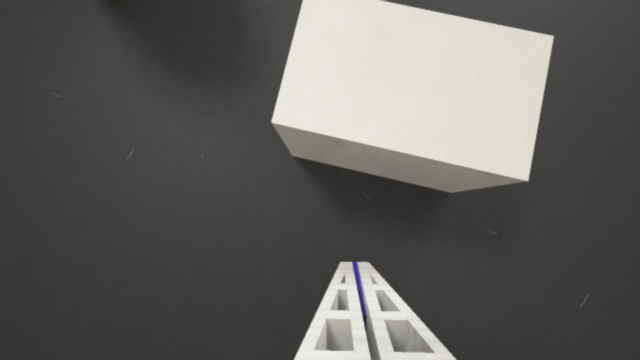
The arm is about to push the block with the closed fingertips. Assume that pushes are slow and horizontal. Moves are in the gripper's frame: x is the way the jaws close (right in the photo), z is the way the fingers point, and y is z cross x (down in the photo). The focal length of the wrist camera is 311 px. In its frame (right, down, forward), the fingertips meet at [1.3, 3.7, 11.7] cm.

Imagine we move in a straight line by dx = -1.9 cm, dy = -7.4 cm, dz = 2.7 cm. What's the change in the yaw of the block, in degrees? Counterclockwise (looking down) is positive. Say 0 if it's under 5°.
-38

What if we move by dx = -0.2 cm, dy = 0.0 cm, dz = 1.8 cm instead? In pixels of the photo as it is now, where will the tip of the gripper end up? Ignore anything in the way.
[346, 254]
